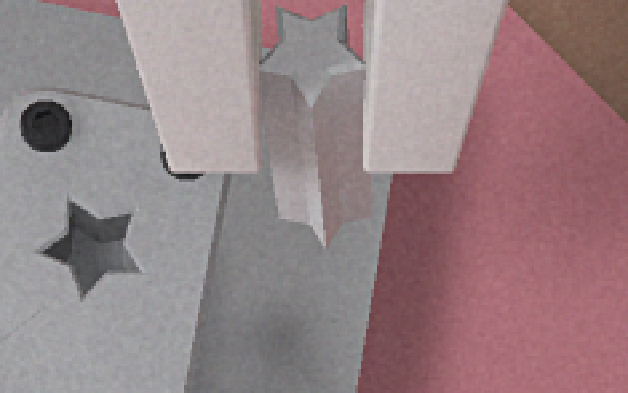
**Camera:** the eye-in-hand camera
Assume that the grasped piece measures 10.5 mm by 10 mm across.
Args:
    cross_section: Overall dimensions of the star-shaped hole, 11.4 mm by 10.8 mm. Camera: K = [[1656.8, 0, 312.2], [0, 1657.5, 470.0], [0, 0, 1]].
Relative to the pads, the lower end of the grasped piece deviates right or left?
Right
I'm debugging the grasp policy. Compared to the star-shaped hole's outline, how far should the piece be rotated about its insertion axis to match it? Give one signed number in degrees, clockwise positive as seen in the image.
9°
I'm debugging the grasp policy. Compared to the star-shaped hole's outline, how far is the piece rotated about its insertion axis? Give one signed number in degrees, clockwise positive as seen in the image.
-9°
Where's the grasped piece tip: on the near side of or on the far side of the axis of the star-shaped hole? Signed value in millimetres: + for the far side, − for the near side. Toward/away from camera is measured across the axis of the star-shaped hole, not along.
8
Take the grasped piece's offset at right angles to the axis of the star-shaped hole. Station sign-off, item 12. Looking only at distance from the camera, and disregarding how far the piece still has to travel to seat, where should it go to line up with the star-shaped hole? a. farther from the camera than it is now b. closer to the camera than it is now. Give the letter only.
b
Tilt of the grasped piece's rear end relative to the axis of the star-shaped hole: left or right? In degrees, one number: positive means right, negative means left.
-9
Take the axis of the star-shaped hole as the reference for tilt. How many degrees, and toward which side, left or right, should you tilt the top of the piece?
9 degrees, right
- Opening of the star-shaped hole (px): (94, 245)
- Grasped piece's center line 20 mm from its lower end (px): (319, 134)
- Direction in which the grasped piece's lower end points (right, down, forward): [0.04, 0.20, 0.98]
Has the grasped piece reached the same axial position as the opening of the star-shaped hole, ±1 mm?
No
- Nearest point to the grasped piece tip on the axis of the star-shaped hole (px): (93, 230)
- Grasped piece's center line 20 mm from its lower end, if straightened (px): (350, 139)
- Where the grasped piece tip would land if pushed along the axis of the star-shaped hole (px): (320, 220)
